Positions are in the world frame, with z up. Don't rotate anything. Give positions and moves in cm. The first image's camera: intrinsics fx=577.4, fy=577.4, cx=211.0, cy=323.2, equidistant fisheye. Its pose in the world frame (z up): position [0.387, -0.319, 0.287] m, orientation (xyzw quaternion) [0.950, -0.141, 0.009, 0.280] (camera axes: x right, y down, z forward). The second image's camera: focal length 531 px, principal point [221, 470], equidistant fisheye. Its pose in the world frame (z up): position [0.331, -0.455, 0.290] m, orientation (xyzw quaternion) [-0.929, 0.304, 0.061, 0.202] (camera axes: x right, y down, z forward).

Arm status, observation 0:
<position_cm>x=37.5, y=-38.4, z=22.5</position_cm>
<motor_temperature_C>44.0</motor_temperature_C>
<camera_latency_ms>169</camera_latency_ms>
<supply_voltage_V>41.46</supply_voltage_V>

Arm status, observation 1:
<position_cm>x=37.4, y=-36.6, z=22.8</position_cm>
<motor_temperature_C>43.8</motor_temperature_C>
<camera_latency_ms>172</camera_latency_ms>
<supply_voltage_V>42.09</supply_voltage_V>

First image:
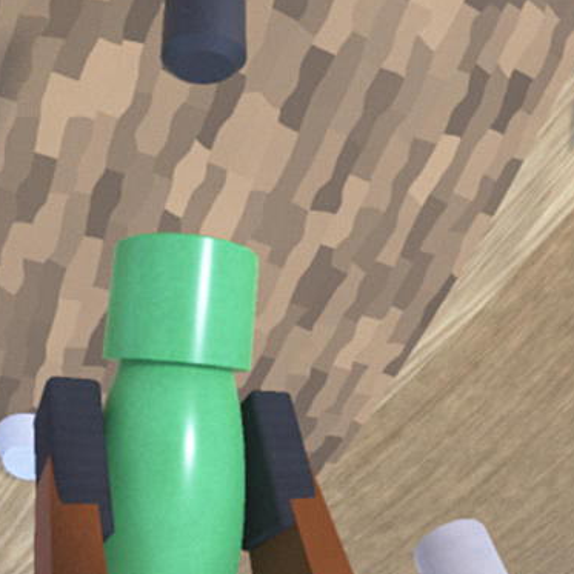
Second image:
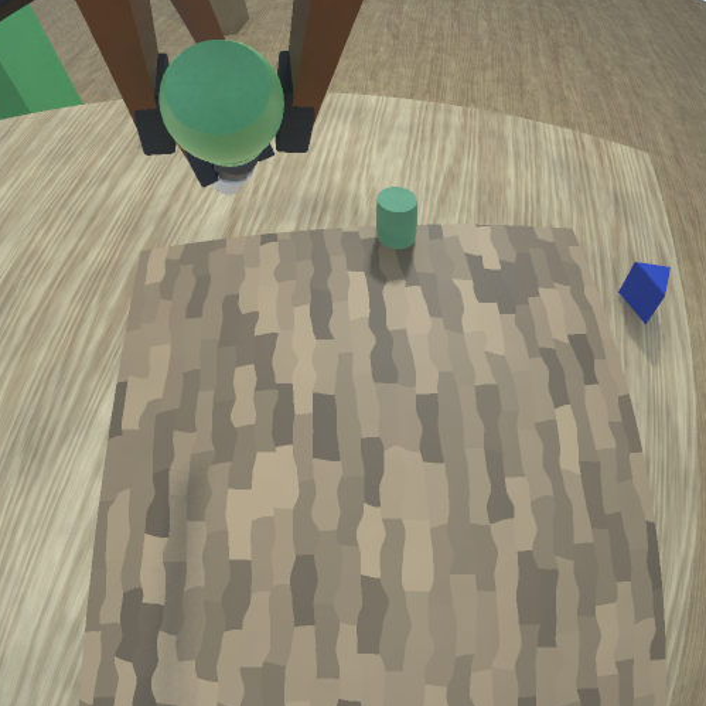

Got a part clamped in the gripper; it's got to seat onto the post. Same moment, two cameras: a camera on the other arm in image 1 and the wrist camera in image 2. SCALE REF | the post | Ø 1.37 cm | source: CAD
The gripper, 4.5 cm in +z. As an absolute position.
x=37.4, y=-36.6, z=27.3

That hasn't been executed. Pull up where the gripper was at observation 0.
x=37.5, y=-38.4, z=22.5

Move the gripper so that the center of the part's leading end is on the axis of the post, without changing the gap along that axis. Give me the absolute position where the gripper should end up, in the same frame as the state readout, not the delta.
x=37.5, y=-36.9, z=22.6
